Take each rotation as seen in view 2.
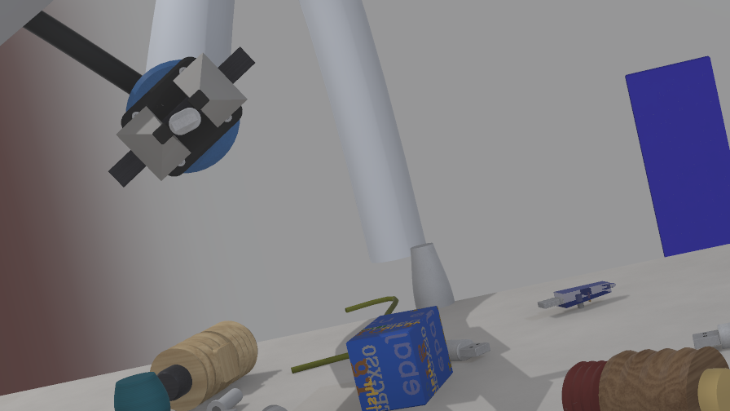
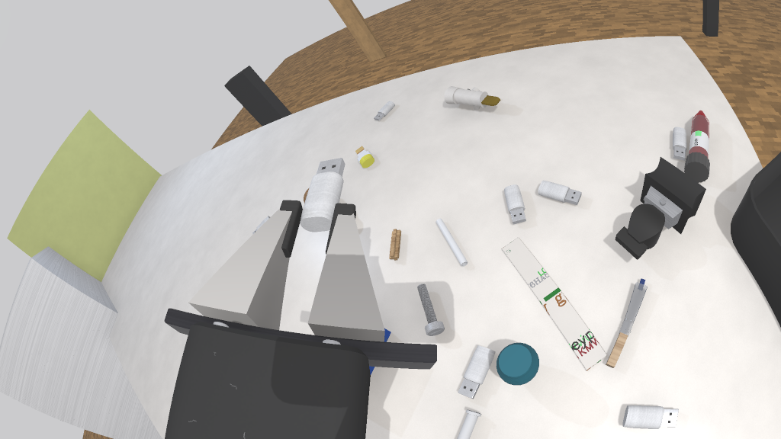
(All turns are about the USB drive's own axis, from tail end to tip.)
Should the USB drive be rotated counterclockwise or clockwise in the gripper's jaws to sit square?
clockwise

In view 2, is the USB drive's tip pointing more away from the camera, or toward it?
away

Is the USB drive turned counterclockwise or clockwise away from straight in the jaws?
counterclockwise
